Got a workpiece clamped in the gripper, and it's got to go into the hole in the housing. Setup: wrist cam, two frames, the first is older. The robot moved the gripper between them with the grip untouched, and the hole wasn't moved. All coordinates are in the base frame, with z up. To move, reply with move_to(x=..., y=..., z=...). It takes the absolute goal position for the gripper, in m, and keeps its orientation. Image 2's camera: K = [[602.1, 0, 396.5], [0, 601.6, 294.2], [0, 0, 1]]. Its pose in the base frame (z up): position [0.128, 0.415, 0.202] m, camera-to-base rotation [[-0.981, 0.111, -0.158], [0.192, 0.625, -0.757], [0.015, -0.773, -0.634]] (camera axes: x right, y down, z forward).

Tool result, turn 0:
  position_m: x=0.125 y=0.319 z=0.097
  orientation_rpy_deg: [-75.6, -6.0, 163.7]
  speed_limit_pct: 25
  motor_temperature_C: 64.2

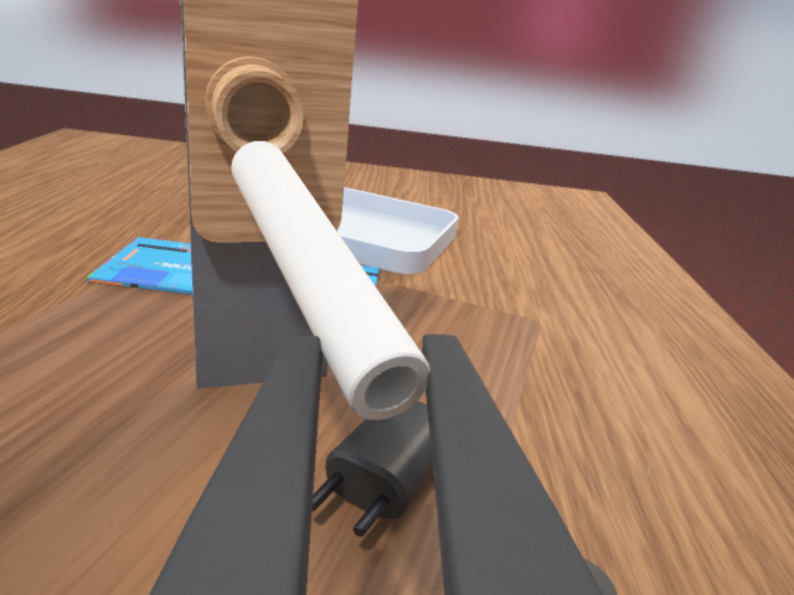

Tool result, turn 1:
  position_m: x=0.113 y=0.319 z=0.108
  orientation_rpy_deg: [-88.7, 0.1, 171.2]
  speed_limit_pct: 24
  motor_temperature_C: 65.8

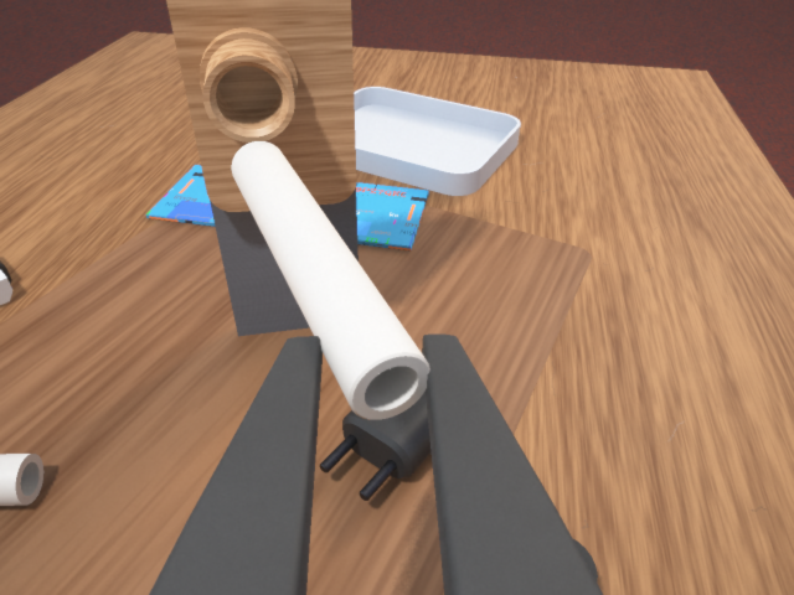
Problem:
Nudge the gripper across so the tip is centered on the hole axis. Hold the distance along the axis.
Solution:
move_to(x=0.113, y=0.319, z=0.128)
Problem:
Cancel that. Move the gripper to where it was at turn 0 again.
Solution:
move_to(x=0.125, y=0.319, z=0.097)
